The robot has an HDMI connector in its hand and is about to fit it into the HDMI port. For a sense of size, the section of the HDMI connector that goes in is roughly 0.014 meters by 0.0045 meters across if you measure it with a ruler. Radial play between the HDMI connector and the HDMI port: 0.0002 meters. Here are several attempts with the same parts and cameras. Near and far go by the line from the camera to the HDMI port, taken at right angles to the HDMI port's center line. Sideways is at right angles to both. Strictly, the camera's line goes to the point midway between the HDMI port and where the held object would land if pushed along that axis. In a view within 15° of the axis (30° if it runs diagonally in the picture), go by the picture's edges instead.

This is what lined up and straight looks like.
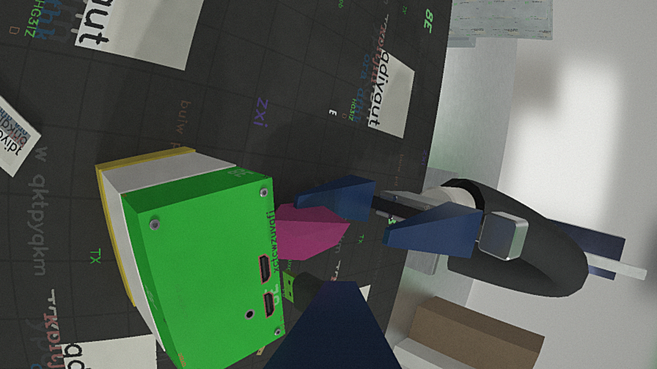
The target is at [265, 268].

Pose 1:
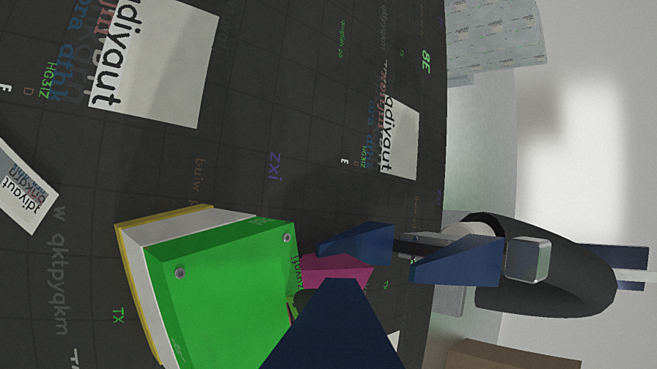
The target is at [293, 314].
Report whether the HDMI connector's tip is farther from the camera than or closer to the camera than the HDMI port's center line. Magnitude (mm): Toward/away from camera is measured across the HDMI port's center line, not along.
closer, 3.5 mm

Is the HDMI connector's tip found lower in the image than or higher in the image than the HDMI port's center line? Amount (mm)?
higher, 2.7 mm

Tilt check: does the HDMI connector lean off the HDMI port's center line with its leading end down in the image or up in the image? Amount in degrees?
down, 11 degrees

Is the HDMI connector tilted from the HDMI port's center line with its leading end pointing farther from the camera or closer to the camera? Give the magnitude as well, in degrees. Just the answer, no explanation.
farther, 13 degrees

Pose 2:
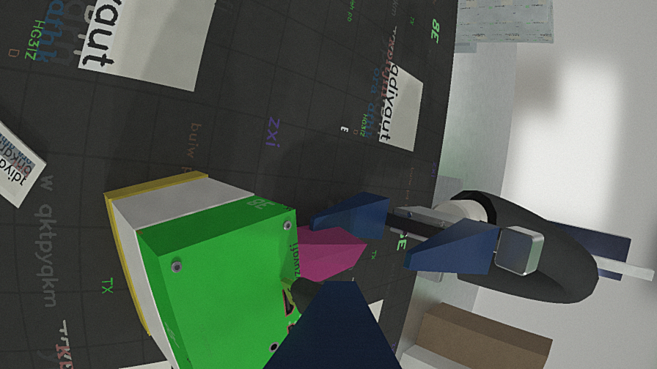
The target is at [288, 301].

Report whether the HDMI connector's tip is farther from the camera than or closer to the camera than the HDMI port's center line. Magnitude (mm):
closer, 6.2 mm

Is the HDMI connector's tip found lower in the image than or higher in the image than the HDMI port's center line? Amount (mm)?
higher, 4.5 mm

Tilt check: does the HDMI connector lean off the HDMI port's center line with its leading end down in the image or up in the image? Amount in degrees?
down, 3 degrees

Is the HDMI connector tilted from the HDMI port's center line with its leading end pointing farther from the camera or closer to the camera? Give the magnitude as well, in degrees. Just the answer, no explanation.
farther, 4 degrees

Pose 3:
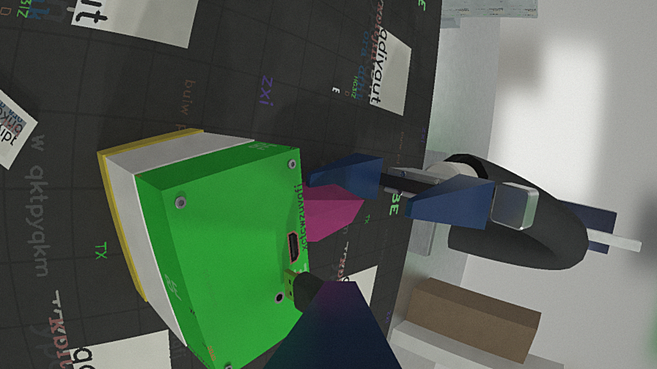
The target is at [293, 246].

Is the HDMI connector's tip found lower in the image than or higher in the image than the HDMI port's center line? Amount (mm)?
lower, 15.2 mm

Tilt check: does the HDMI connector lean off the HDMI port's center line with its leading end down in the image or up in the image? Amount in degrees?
up, 3 degrees

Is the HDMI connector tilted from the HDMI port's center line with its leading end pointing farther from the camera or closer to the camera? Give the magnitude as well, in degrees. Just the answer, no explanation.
farther, 2 degrees
